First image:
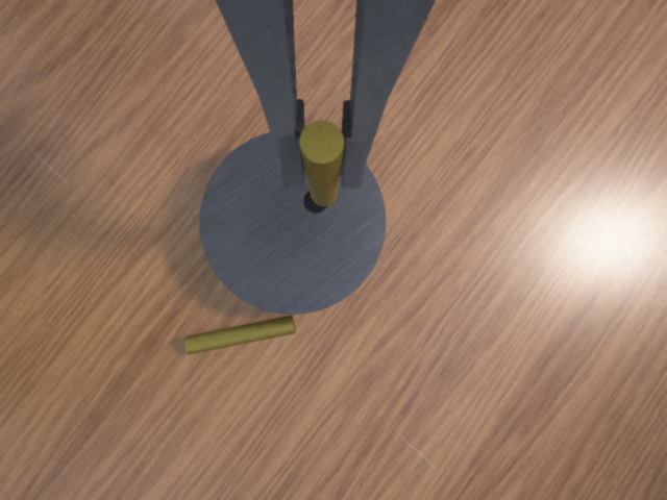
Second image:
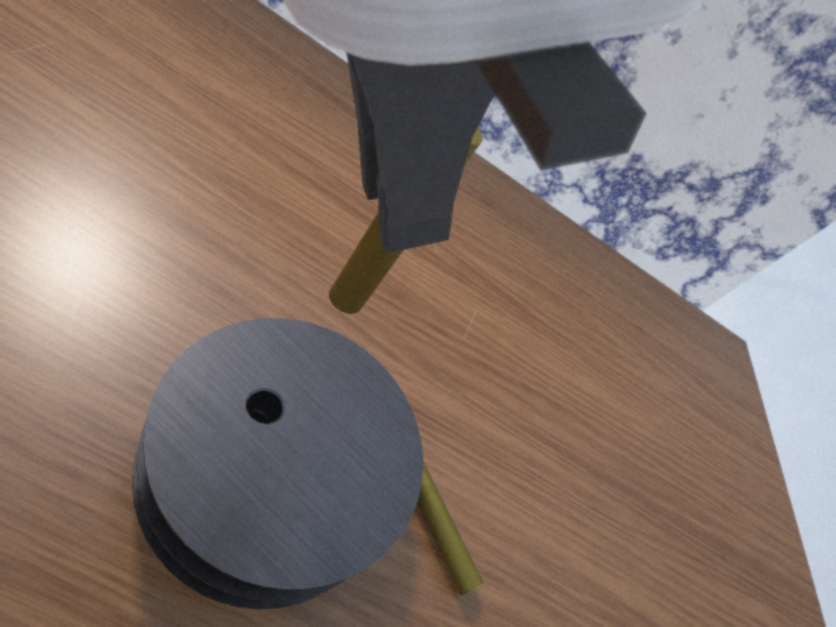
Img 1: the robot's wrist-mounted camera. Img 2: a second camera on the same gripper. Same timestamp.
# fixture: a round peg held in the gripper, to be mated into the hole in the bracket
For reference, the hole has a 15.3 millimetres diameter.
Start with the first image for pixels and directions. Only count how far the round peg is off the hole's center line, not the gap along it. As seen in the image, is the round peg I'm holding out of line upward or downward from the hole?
downward
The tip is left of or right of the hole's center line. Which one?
right
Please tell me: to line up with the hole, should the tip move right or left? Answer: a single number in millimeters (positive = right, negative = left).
-5.6
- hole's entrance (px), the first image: [315, 200]
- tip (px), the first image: [324, 192]
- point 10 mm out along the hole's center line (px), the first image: [315, 197]
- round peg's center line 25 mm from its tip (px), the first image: [323, 180]
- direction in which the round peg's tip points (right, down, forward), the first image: [-0.01, 0.06, 1.00]
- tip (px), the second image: [346, 298]
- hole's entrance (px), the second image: [265, 405]
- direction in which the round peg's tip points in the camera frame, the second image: [-0.48, 0.56, 0.68]
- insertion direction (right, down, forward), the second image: [-0.48, 0.57, 0.67]
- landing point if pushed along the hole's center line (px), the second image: [284, 392]
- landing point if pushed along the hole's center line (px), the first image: [324, 214]
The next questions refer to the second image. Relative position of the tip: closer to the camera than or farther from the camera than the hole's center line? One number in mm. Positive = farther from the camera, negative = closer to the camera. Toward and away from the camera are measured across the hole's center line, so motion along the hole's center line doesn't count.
10.0
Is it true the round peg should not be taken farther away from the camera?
Yes
